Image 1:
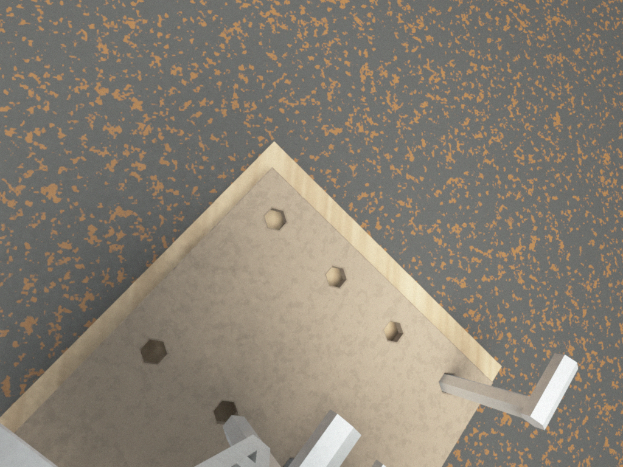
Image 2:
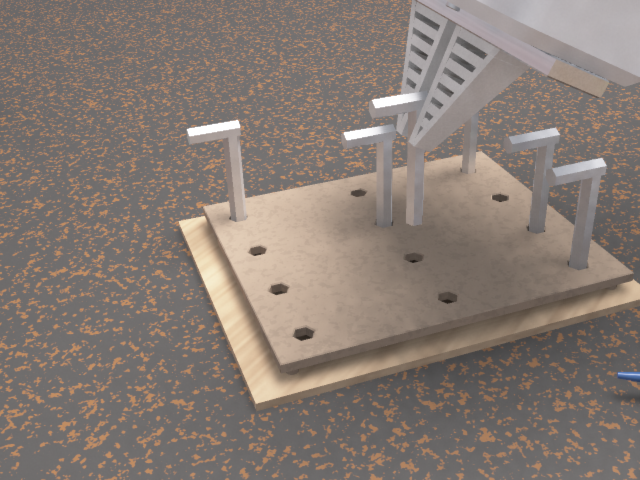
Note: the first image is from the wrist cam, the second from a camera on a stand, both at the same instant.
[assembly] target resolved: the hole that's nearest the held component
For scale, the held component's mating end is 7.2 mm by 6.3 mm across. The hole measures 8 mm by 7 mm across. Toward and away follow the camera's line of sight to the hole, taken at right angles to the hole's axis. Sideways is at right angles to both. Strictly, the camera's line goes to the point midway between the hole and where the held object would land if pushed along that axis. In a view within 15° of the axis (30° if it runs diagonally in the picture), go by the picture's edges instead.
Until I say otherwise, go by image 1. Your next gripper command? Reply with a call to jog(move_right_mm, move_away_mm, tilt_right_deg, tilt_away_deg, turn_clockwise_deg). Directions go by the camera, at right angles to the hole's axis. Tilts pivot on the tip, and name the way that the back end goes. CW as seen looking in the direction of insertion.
jog(-0.2, 0.0, 0, 0, 0)
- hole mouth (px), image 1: [226, 413]
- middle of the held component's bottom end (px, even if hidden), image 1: [235, 427]
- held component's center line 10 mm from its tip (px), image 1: [241, 437]
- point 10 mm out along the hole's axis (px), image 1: [231, 421]
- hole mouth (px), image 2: [413, 256]
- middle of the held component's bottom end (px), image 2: [414, 222]
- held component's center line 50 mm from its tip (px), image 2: [417, 103]
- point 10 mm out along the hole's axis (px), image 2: [414, 235]
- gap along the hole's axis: 16.3 mm
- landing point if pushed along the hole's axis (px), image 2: [413, 256]
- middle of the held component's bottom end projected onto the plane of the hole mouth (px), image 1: [226, 412]
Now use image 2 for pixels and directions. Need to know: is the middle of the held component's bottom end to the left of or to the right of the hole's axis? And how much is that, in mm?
left, 0.1 mm
